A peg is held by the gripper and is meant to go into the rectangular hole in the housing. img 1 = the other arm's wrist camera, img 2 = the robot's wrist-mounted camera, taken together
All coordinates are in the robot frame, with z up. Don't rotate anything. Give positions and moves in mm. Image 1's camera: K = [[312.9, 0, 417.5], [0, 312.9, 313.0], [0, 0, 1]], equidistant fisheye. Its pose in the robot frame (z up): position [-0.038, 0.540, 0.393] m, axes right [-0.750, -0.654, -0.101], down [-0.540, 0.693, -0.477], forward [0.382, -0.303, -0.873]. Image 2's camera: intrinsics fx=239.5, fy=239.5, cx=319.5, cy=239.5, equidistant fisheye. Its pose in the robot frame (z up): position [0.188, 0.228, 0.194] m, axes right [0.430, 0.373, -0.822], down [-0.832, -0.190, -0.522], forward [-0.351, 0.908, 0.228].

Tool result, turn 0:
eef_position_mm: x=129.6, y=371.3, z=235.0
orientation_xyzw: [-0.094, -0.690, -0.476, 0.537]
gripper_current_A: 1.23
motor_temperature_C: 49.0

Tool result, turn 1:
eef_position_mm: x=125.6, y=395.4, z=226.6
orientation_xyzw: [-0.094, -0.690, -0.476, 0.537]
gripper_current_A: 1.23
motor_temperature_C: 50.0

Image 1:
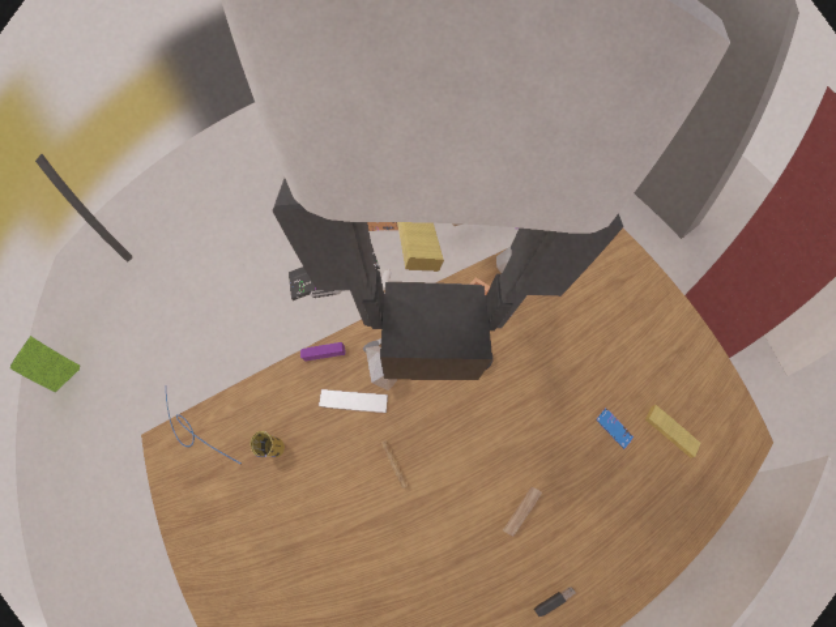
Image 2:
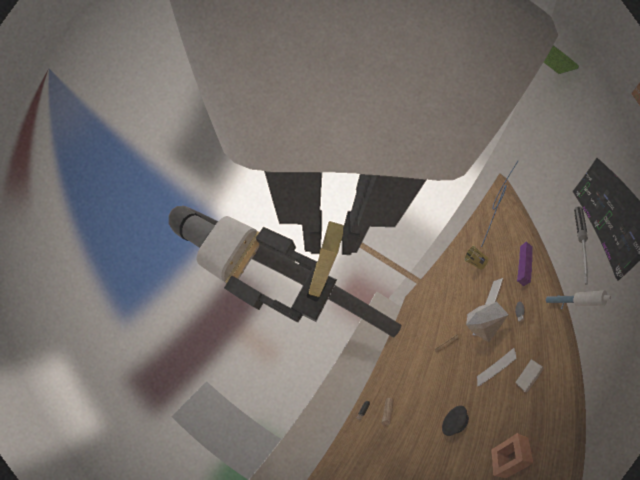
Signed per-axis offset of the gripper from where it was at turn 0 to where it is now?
x=-4.0, y=24.1, z=-8.4
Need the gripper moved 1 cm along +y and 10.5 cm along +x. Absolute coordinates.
x=230.6, y=405.4, z=226.6
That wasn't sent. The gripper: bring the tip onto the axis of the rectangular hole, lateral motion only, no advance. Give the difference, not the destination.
x=-0.1, y=-0.1, z=-0.4
